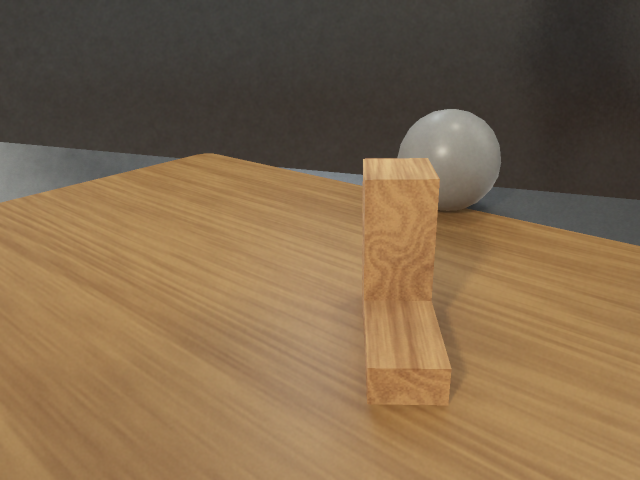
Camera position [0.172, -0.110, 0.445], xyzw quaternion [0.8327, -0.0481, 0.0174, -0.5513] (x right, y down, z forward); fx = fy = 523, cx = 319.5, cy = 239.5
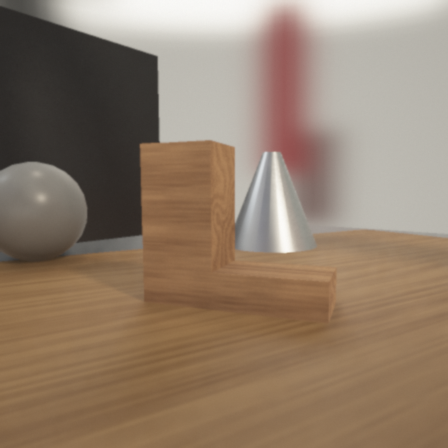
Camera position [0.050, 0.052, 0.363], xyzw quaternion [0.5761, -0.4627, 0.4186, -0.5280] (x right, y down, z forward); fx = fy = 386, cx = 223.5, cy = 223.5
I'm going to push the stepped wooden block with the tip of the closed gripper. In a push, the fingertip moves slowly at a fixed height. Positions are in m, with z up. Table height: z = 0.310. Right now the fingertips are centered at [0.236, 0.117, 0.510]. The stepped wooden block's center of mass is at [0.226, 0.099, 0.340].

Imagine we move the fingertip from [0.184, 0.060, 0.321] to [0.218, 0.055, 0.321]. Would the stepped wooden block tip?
No.
